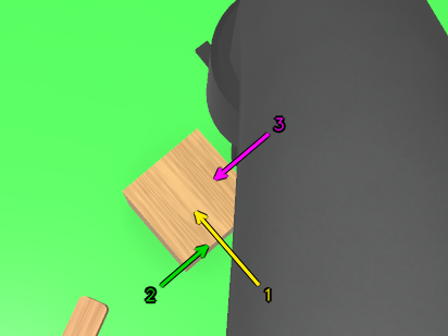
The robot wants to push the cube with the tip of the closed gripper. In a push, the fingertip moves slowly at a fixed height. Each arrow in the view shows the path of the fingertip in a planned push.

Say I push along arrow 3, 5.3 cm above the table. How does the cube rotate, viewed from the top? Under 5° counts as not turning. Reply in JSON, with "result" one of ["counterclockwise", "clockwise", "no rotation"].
{"result": "no rotation"}
